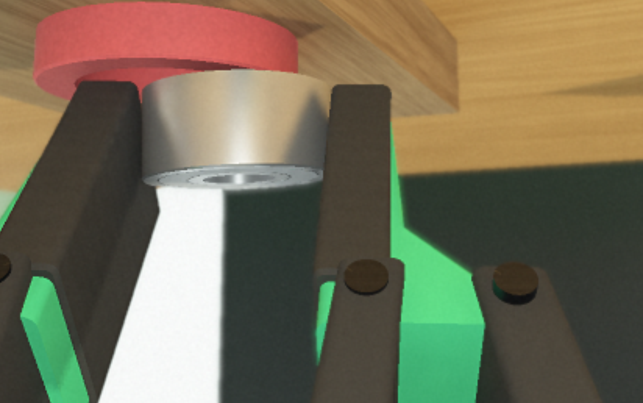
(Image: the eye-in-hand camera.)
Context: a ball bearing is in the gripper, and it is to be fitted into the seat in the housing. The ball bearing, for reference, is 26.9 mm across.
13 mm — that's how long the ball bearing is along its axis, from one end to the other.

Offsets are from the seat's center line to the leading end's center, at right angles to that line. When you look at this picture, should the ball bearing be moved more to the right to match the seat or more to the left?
left
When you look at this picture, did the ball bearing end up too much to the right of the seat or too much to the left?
right
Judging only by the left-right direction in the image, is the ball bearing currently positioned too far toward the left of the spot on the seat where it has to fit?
No
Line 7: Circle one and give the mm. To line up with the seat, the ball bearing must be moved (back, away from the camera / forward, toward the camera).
Back, away from the camera, 7 mm
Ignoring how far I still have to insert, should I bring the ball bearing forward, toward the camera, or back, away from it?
I should bring it back.
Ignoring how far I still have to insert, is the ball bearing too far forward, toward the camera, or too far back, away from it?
It's too far forward.
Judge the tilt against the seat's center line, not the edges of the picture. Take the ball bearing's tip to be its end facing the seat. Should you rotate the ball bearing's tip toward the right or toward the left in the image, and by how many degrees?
Toward the right, 2°
